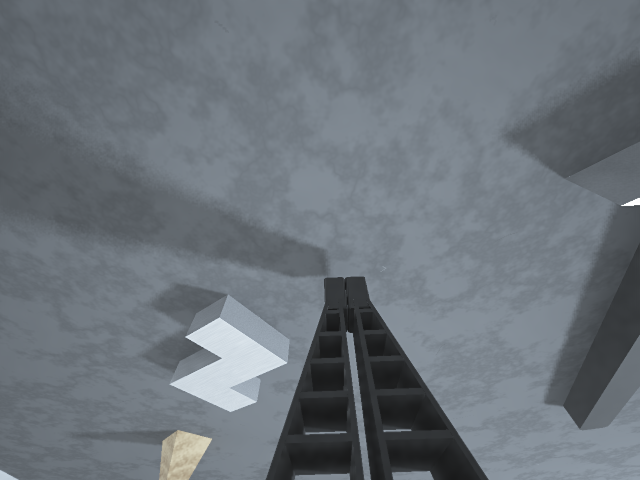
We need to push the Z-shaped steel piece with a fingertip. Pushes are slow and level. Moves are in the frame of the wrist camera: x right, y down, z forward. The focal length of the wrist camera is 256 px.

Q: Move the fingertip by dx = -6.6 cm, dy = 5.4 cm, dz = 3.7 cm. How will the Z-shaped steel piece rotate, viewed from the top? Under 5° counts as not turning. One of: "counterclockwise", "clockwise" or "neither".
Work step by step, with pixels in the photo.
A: The push goes from [344, 289] to [238, 360].
In the photo, it goes mostly left.
The center of mass is at [229, 362]. Projected to the push's height, it's at [228, 367].
The push's line passes through the center of mass.
Pushing left, through the center of mass, slides it with almost no turn.
Answer: neither

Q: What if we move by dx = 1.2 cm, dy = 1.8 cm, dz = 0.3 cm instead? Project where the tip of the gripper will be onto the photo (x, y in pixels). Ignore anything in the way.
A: [365, 323]

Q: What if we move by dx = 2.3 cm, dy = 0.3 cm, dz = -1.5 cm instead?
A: [398, 302]

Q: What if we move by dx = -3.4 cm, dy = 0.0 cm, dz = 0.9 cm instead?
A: [281, 286]
